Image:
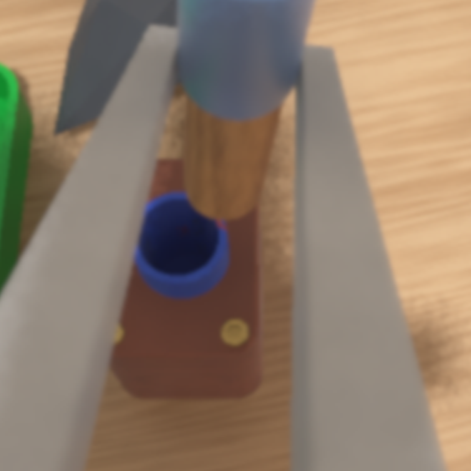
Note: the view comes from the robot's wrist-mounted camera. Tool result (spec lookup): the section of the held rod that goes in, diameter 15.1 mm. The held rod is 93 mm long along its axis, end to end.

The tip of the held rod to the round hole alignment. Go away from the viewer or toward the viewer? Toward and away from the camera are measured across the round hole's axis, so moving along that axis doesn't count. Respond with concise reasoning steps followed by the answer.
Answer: Tip at (223, 181), round hole at (178, 236)
Gap along the axis ≈ 43.4 mm
Pushed straight in, it lands at (234, 255)
Its miss has a component of 29.6 px toward the viewer
Scale that way ≈ 4.19 px/mm
Offset = 29.6 / 4.19 = 7.1 mm
Answer: away
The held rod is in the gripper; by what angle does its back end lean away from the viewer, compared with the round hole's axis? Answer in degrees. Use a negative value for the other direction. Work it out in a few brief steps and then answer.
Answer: If it were straight, the held rod would be seen about 23° from end-on
It's seen about 17° from end-on
Its back end leans 23 - 17 = 6° toward the viewer, so its tip points away from the viewer
Answer: -6
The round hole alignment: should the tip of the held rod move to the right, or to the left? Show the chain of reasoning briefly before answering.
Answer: Tip at (223, 181), round hole at (178, 236)
Gap along the axis ≈ 43.4 mm
Pushed straight in, it lands at (234, 255)
Its miss has a component of 51.3 px to the right
Scale that way ≈ 4.47 px/mm
Offset = 51.3 / 4.47 = 11.5 mm
Answer: left
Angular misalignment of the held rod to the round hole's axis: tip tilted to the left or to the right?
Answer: left
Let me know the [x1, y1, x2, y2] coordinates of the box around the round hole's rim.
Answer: [137, 198, 219, 275]
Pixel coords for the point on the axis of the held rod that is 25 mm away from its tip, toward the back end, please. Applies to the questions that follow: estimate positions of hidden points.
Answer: (229, 136)
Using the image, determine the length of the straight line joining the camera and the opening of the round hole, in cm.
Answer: 25.5 cm
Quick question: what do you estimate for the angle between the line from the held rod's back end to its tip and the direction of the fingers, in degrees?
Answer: 45
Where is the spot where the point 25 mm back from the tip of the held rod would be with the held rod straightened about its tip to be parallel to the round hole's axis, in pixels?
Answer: (215, 124)
